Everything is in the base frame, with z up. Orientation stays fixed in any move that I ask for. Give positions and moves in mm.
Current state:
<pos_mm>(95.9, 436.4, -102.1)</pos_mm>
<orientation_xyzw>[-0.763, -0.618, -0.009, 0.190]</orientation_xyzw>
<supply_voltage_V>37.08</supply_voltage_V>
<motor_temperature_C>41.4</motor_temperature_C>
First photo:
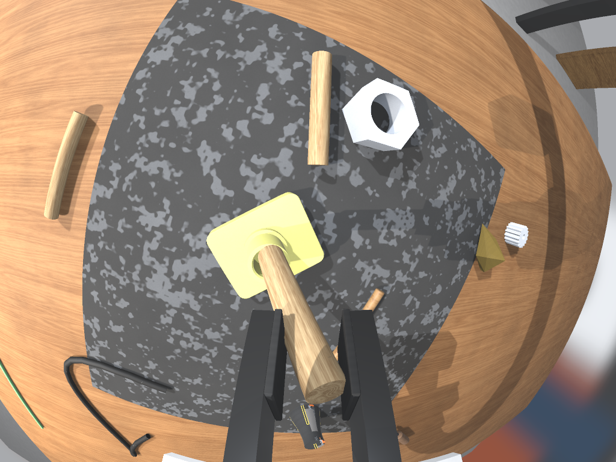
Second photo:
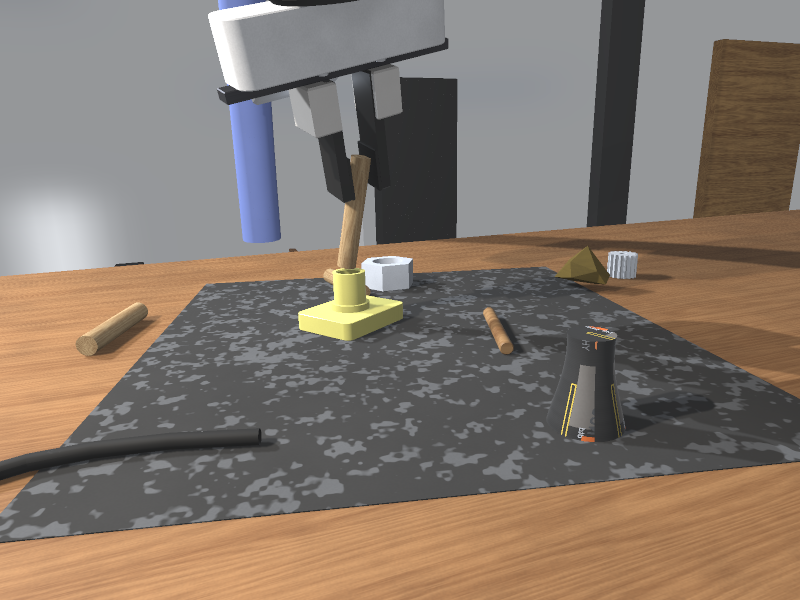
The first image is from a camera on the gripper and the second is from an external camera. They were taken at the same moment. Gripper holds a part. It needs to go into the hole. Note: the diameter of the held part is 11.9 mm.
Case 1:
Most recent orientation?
[-0.763, -0.618, -0.009, 0.190]

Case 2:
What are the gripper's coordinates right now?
(95.9, 436.4, -102.1)

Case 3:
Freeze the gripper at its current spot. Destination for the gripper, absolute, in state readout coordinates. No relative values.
(95.9, 436.4, -102.1)
